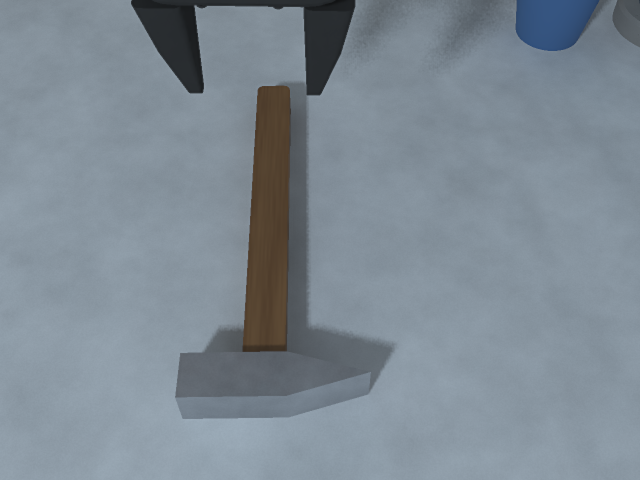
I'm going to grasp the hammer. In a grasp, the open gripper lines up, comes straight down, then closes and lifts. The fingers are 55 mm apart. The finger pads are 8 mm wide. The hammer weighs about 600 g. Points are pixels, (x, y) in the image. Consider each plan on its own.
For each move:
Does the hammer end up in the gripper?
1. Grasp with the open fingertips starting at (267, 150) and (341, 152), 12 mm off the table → No
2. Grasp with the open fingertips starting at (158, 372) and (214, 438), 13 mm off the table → No
